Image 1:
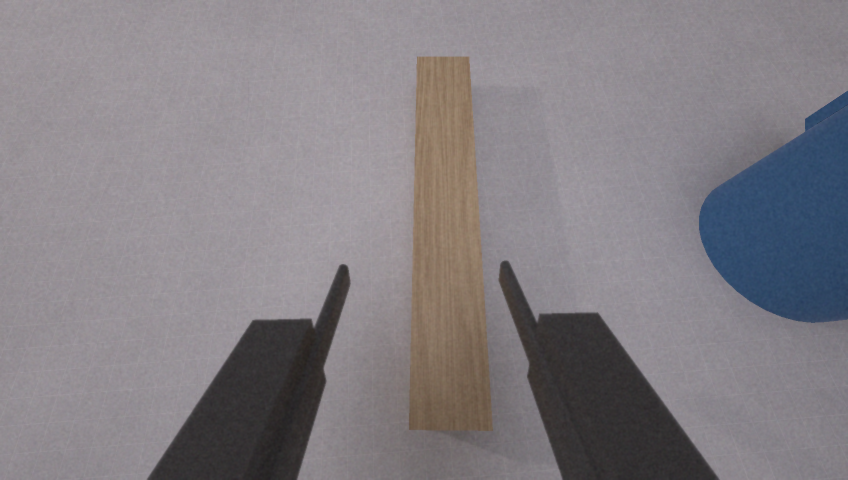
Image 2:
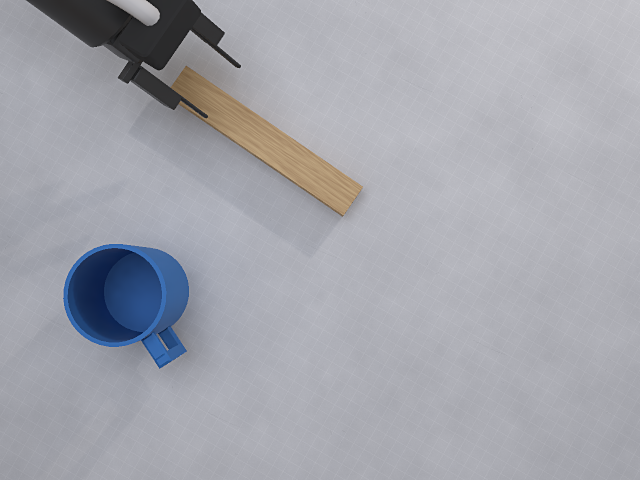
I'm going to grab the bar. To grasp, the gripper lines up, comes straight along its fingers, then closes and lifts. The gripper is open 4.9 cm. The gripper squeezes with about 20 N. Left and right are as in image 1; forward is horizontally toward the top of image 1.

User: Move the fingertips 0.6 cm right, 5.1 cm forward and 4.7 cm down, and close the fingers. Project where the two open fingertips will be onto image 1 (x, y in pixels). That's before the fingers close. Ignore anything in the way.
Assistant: [389, 204] and [482, 202]

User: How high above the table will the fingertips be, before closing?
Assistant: 1.2 cm

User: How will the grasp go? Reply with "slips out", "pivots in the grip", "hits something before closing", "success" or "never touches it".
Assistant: success
